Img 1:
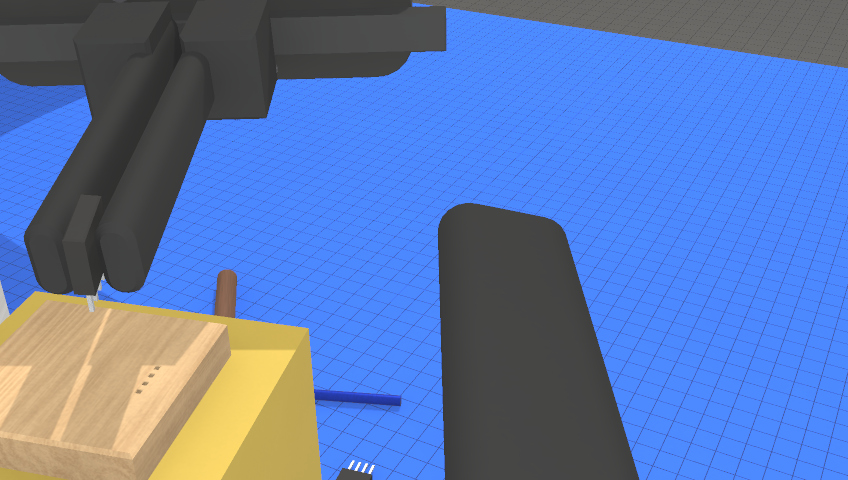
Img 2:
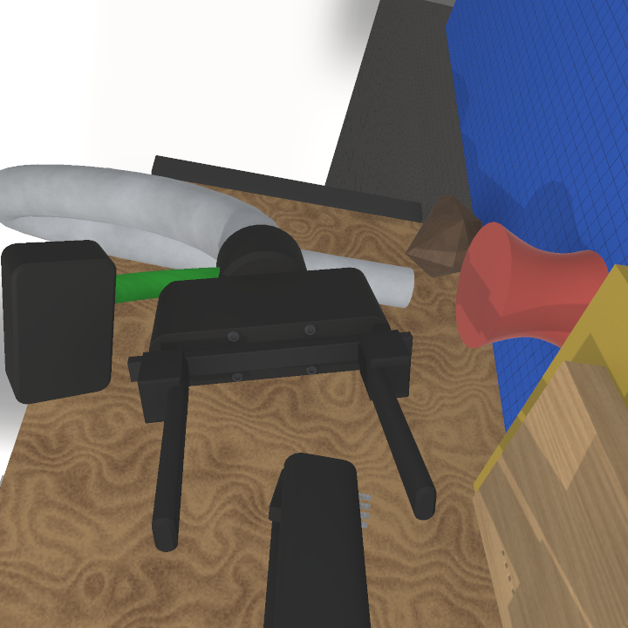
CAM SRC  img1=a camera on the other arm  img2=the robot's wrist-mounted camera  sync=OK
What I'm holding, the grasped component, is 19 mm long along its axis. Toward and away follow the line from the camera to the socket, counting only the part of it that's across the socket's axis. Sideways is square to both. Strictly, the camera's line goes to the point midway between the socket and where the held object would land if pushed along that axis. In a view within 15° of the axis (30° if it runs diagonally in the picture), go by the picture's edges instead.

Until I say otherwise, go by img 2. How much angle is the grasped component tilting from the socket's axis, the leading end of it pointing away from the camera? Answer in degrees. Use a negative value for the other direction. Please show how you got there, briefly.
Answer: Leading end at [369, 511]
10 mm back along its center line: [318, 501]
If it were straight, that would be at [319, 506]
The difference has a component of 2.4 px farther from the camera
At about 0.99 px/mm, that's 2.4 / 0.99 = 2.4 mm
Its tail end leans asin(2.4 / 10) = 14° that way, so its leading end points closer to the camera
Answer: -14
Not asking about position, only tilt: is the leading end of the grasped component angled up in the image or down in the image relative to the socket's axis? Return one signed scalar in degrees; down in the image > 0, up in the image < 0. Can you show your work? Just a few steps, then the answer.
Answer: Leading end at [369, 511]
10 mm back along its center line: [318, 501]
If it were straight, that would be at [319, 506]
The difference has a component of 5.0 px up in the image
At about 5.39 px/mm, that's 5.0 / 5.39 = 0.9 mm
Its tail end leans asin(0.9 / 10) = 5° that way, so its leading end points down in the image
Answer: +5
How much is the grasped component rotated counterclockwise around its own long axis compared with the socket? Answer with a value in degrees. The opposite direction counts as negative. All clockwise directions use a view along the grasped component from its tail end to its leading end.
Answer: +14
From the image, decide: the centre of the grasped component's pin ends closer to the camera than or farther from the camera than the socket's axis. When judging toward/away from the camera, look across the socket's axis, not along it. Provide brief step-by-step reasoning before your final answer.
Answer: Img 2: leading end at [369, 511], socket at [507, 571]
Img 1: leading end at [97, 294], socket at [148, 379]
Let g be the gap along the axis, d the offset away from img 2's camera, and s the offset downward in img 2
s ≈ -8.3 mm
In img 2 it looks 25.4 mm out along the axis: 0.89 g + 0.45 d + 0.02 s = 25.4
In img 1 it looks 16.5 mm out along the axis: 0.8 g - 0.54 d + 0.26 s = 16.5
Solving: g = 26.4 mm, d = 4.6 mm
Answer: farther
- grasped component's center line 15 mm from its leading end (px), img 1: [85, 233]
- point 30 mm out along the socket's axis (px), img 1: [122, 250]
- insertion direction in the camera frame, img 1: [0.01, 0.86, 0.51]
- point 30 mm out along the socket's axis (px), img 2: [353, 556]
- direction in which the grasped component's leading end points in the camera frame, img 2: [0.98, 0.16, -0.11]
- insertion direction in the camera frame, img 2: [0.98, 0.15, 0.14]
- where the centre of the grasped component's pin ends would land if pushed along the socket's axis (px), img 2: [496, 524]
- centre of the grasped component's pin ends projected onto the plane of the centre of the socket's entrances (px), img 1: [122, 409]
